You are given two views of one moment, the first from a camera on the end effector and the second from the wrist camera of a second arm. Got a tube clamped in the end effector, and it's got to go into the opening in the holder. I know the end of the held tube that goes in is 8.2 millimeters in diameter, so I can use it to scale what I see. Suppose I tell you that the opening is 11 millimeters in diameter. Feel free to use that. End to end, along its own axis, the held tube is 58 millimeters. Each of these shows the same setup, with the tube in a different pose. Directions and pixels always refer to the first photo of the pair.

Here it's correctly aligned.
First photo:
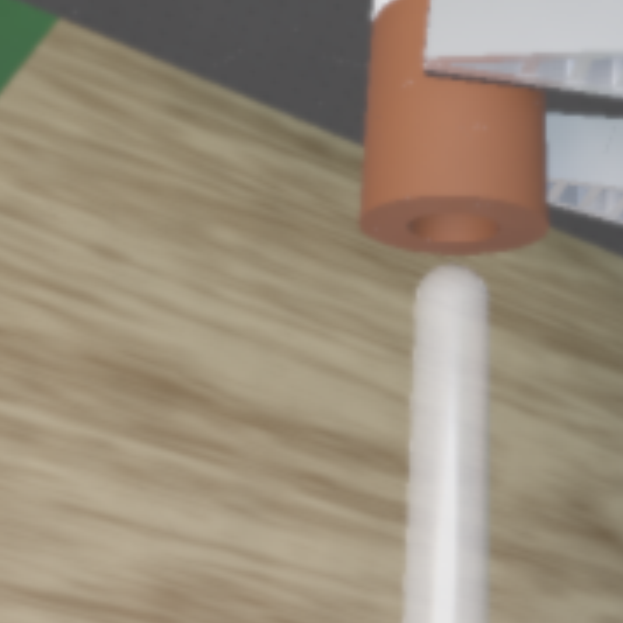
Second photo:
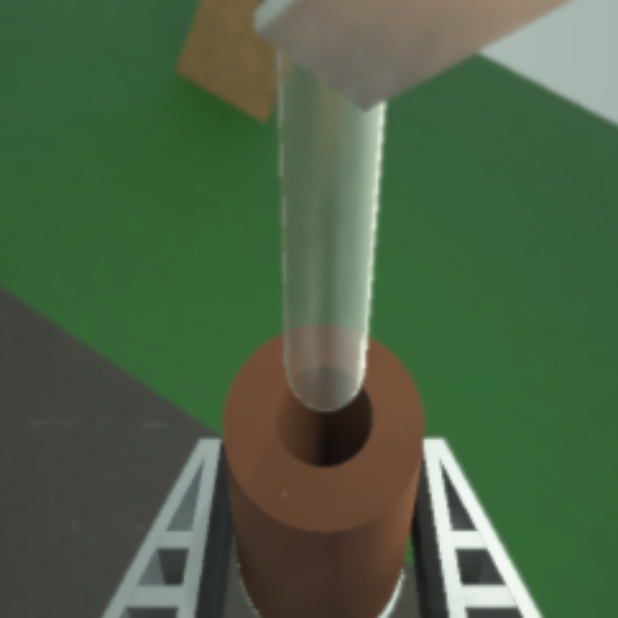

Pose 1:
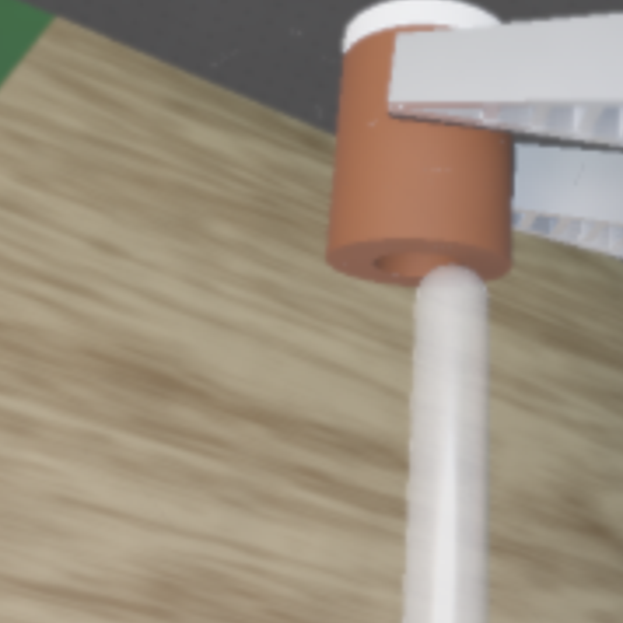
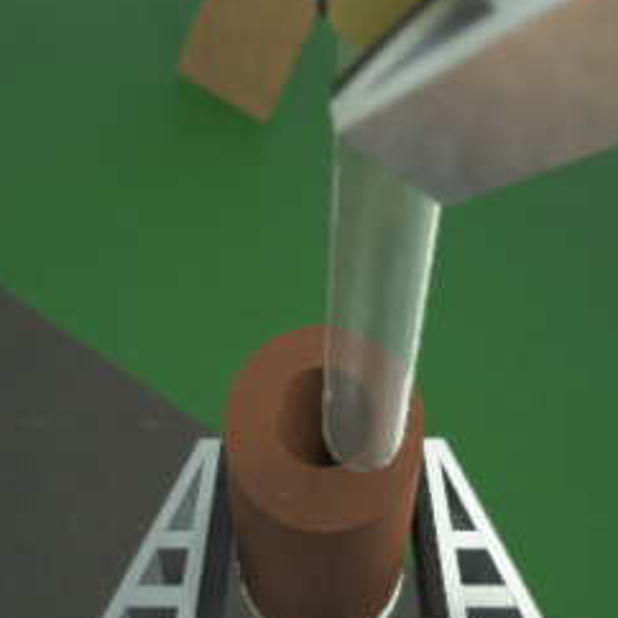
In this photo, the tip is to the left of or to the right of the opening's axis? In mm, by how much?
4.0 mm right

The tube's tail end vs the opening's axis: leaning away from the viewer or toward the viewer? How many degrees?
1° toward

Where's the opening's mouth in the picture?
x=418, y=265

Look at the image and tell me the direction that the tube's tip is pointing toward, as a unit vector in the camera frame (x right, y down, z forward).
[0.02, -0.91, 0.41]

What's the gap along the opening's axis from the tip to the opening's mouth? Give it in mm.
0.9 mm

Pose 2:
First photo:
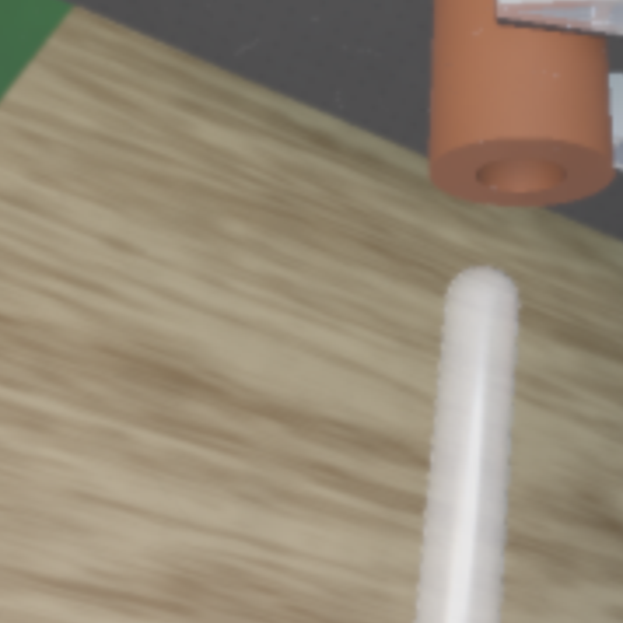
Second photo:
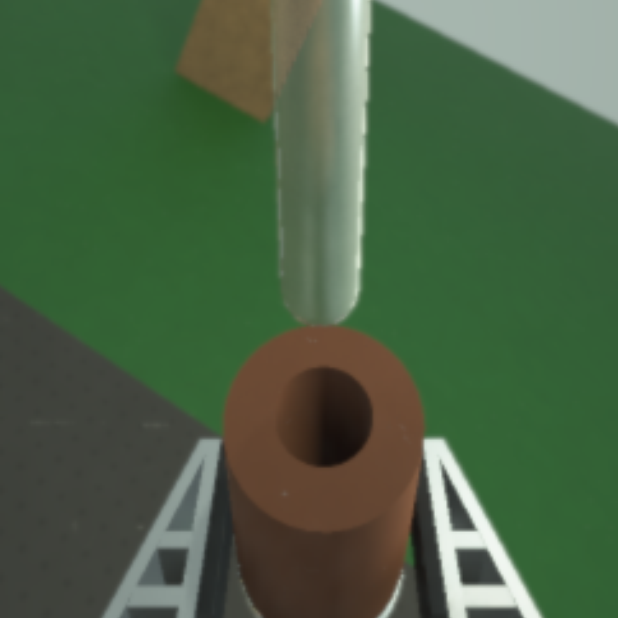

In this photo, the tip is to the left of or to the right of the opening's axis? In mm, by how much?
4.3 mm left

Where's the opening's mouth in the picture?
x=521, y=175

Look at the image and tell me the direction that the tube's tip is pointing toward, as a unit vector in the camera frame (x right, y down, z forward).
[0.09, -0.91, 0.40]

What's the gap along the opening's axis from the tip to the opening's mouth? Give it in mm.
11.4 mm

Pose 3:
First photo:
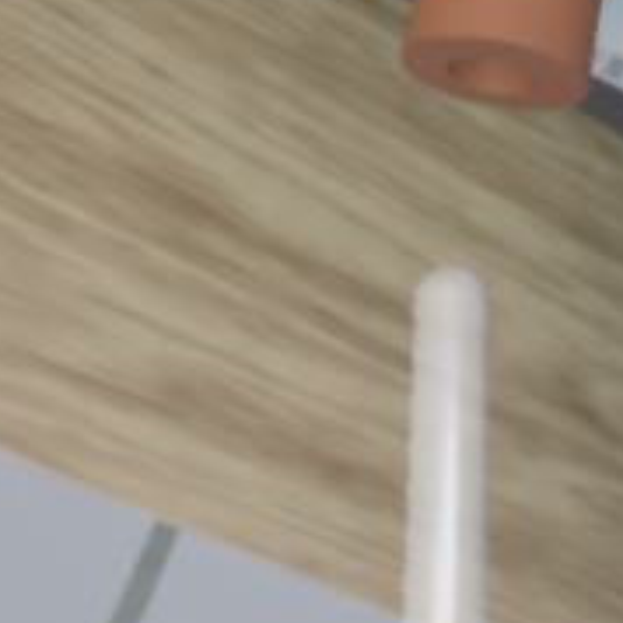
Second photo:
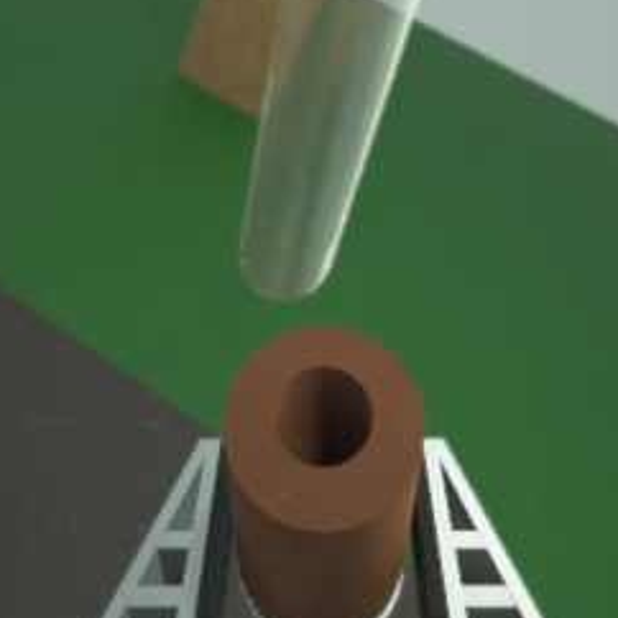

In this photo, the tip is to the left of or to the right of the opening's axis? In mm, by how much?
0.3 mm left

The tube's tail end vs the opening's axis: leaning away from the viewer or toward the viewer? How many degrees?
9° toward

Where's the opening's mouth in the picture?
x=492, y=76

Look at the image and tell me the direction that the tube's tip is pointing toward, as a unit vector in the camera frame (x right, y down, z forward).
[0.02, -0.91, 0.41]

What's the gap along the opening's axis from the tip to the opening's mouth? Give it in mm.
22.0 mm

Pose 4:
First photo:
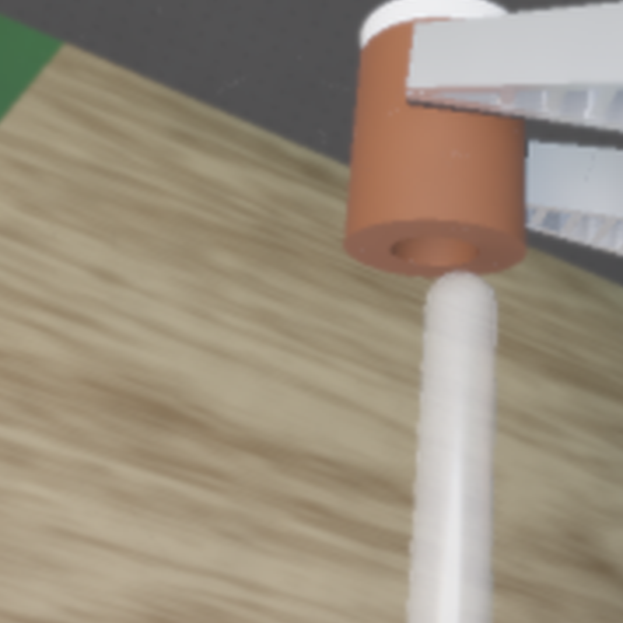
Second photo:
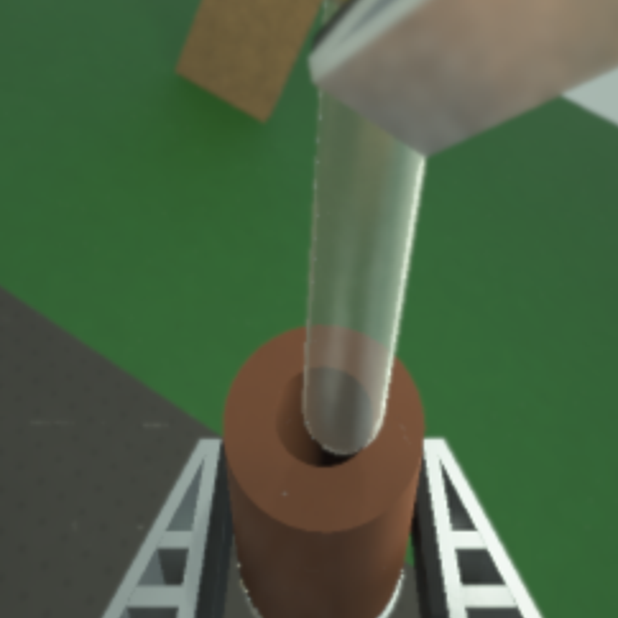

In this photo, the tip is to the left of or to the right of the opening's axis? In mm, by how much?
3.4 mm right

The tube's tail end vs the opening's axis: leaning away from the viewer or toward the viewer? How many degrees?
2° toward

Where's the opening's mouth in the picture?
x=434, y=251

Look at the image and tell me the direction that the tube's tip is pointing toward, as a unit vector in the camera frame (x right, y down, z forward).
[0.04, -0.88, 0.47]

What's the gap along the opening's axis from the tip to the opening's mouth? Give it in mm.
3.1 mm
